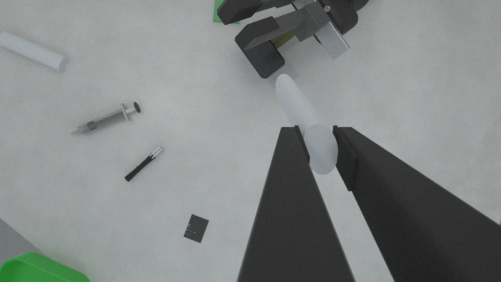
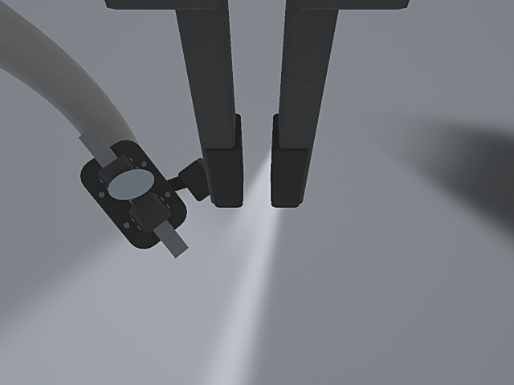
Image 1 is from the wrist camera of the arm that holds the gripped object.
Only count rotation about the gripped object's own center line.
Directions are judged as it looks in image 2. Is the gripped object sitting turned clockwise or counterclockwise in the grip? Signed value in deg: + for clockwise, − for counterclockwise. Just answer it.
15.8

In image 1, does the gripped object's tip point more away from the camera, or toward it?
Away

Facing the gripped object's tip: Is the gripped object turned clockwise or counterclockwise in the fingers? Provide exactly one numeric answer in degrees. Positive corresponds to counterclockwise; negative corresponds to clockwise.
-15.8
